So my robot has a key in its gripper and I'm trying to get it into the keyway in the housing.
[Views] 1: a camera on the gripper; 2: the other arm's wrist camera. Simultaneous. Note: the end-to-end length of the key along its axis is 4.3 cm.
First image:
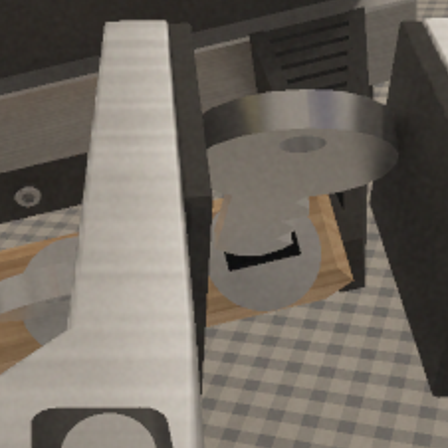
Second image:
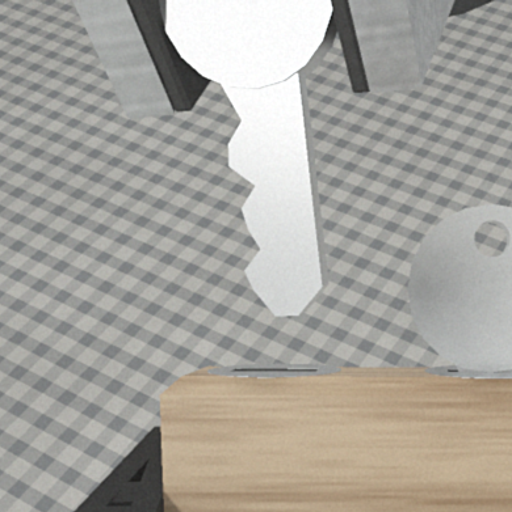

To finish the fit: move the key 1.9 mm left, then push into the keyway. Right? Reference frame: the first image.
Not yet. That move goes the wrong way. Swing the key's back end 4° left and 7° down in the image, pivoting on its leading end. Turn it 12° counterclockwise, as seen from its back end. Move the key 1.9 mm right. Then guide it straight in.
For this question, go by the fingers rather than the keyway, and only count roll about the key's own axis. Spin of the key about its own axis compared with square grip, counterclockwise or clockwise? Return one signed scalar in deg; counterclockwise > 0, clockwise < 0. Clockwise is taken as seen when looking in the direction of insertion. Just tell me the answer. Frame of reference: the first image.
0
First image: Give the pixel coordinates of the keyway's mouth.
(262, 251)
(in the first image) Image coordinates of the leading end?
(249, 245)
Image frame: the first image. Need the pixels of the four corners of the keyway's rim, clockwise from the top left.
(222, 248), (295, 231), (301, 254), (228, 271)
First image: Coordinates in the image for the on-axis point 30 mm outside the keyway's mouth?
(282, 211)
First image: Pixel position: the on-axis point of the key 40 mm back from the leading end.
(302, 120)
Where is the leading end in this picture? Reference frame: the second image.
(291, 314)
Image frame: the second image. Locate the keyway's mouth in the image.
(275, 370)
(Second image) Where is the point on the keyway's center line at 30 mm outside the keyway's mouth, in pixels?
(270, 96)
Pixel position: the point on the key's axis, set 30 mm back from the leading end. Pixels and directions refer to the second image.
(254, 27)
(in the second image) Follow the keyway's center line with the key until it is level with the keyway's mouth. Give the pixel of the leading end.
(291, 370)
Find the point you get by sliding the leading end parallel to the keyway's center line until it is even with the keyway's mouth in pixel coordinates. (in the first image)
(246, 252)
